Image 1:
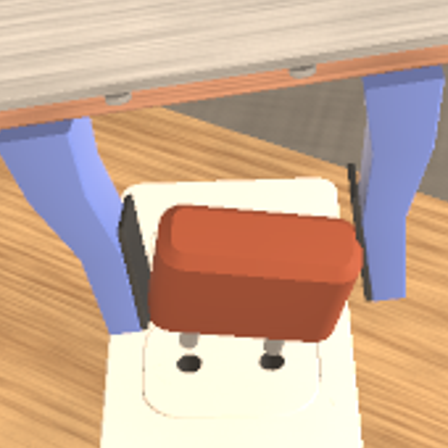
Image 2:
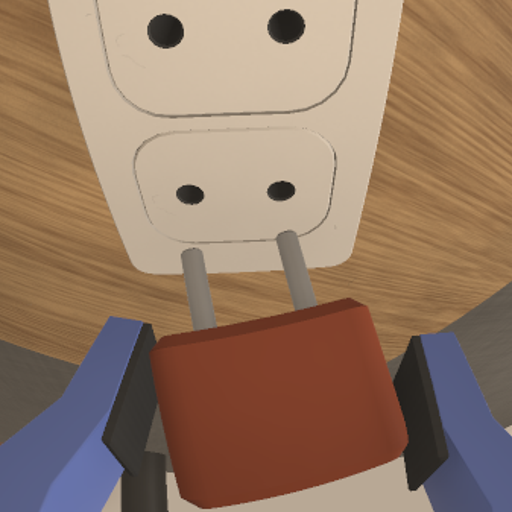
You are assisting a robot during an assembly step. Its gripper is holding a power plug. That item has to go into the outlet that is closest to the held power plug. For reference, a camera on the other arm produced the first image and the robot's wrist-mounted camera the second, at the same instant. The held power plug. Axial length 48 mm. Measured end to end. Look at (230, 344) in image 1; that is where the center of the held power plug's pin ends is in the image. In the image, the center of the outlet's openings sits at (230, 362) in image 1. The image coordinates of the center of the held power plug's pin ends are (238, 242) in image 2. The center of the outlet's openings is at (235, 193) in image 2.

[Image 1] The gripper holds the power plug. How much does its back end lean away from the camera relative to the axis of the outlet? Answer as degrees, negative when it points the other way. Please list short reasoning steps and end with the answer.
Tip at (230, 344)
30 mm back along its center line: (249, 280)
If it were straight, that would be at (224, 245)
The difference has a component of 29.9 px toward the camera
At about 3.34 px/mm, that's 29.9 / 3.34 = 9.0 mm
Its back end leans asin(9.0 / 30) = 17° that way, so its tip points away from the camera
So: -17
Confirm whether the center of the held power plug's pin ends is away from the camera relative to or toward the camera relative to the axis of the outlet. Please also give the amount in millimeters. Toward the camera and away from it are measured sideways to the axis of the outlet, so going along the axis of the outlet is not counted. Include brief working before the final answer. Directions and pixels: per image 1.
Image 1: tip at (230, 344), outlet at (230, 362)
Image 2: tip at (238, 242), outlet at (235, 193)
Let g be the gap along the axis, d the offset away from image 1's camera, and s the offset to the right in image 1
s ≈ 0.2 mm
In image 1 it looks 4.0 mm out along the axis: 0.67 g + 0.74 d = 4.0
In image 2 it looks 9.8 mm out along the axis: 0.71 g - 0.7 d - 0.06 s = 9.8
Solving: g = 10.1 mm, d = -3.8 mm
So: toward, 3.8 mm
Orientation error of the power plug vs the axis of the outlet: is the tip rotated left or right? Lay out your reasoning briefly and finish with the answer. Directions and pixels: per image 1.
Tip at (230, 344)
30 mm back along its center line: (249, 280)
If it were straight, that would be at (224, 245)
The difference has a component of 22.6 px right
At about 4.86 px/mm, that's 22.6 / 4.86 = 4.7 mm
Its back end leans asin(4.7 / 30) = 9° that way, so its tip points left
So: left
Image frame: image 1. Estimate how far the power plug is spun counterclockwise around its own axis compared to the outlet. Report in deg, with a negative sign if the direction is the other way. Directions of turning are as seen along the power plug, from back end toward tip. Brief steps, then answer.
Across its tip, its midline runs from (178, 340) to (281, 348)
Matched to the outlet, that would run from (178, 341) to (281, 347)
So it's rolled about 1° clockwise
So: -1
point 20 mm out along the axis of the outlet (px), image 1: (227, 301)
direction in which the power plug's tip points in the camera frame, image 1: [-0.14, 0.49, 0.86]
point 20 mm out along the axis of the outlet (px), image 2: (237, 274)
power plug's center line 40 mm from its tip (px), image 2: (289, 445)
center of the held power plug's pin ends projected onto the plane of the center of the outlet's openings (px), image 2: (238, 205)
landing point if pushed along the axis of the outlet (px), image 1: (232, 374)
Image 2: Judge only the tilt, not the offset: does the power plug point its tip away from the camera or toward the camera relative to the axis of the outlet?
toward
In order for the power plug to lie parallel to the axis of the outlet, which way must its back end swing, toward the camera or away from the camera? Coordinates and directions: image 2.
toward
